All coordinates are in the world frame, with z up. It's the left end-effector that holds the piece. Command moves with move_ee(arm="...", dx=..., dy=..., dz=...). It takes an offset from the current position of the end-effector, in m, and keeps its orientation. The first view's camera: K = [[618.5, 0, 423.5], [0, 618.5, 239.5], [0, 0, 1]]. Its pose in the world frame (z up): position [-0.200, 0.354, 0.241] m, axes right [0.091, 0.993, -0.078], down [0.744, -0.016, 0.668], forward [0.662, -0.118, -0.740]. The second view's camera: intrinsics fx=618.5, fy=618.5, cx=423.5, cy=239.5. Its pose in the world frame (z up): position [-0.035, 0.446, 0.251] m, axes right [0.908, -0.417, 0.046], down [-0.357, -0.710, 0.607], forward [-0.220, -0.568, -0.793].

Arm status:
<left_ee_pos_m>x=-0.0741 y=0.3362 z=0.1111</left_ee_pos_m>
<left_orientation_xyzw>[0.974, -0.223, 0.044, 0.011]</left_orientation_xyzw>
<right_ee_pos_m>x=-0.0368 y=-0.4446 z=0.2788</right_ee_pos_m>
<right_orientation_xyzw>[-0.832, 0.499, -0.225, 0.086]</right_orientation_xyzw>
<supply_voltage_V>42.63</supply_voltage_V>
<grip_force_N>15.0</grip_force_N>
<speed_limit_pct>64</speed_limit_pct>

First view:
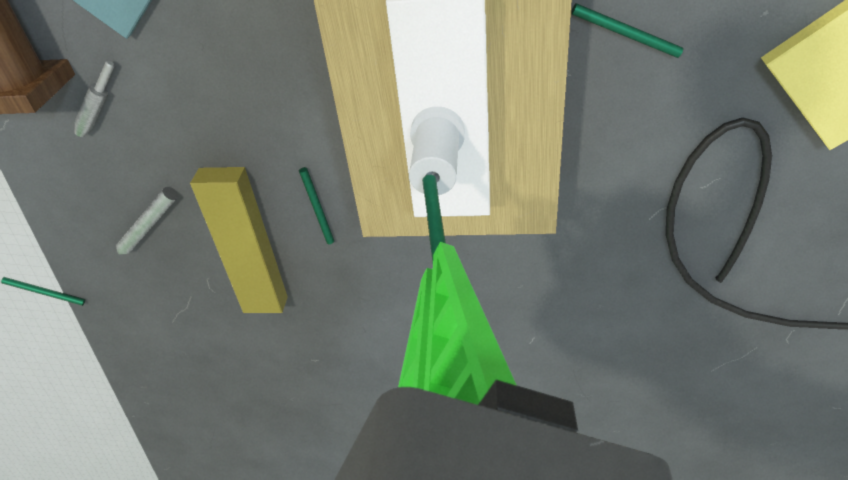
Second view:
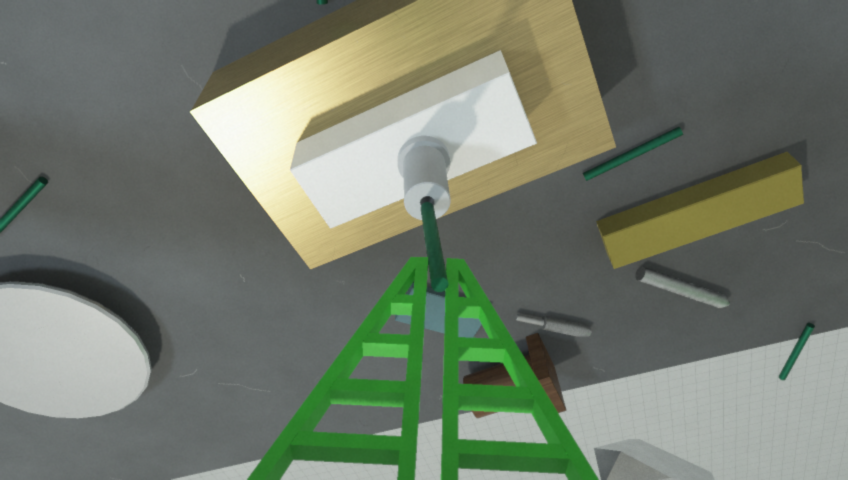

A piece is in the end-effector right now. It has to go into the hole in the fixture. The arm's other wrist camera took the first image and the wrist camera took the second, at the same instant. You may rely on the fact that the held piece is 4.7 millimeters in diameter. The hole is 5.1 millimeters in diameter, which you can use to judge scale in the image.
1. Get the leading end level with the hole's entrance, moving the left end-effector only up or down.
move_ee(arm="left", dx=0.0000, dy=0.0000, dz=-0.0020)
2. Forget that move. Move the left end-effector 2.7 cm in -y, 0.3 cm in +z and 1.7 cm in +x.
move_ee(arm="left", dx=0.0170, dy=-0.0270, dz=0.0030)
